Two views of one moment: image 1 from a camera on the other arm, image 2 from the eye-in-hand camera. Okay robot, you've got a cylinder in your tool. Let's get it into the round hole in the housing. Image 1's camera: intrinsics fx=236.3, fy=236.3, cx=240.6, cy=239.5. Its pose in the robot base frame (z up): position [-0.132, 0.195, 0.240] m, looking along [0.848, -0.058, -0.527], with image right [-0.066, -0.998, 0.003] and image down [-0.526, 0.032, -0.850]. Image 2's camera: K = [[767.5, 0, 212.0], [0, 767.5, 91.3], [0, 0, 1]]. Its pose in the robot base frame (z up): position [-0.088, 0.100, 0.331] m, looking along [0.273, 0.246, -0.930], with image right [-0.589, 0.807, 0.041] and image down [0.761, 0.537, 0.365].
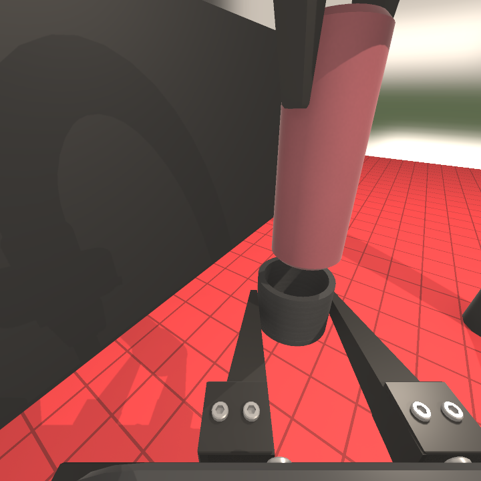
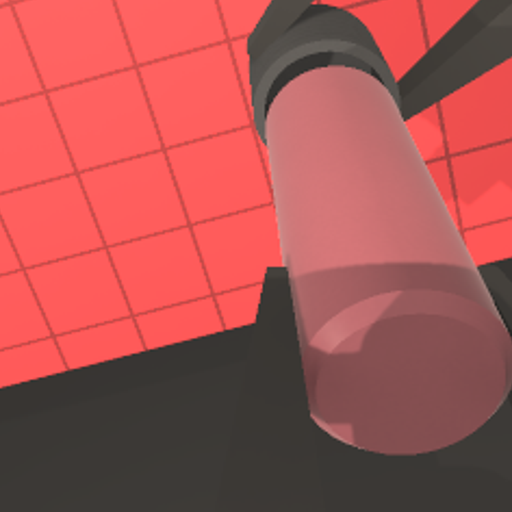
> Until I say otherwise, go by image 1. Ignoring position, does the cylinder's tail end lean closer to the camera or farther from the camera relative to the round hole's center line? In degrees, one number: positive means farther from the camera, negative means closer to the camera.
0
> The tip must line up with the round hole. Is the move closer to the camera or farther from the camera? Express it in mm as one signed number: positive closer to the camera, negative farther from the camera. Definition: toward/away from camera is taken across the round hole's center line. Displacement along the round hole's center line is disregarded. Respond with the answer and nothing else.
-1
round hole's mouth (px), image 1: (295, 275)
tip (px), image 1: (305, 253)
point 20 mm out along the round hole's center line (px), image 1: (301, 234)
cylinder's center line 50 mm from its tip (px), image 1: (324, 118)
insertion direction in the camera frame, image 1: [0.00, 0.88, 0.47]
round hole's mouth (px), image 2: (326, 108)
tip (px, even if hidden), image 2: (330, 122)
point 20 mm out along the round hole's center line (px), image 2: (339, 151)
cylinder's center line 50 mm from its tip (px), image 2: (375, 271)
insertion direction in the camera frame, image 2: [0.00, -0.42, 0.91]
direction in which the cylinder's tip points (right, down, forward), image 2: [0.00, -0.42, 0.91]
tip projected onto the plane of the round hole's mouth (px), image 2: (323, 98)
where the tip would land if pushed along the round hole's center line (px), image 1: (301, 277)
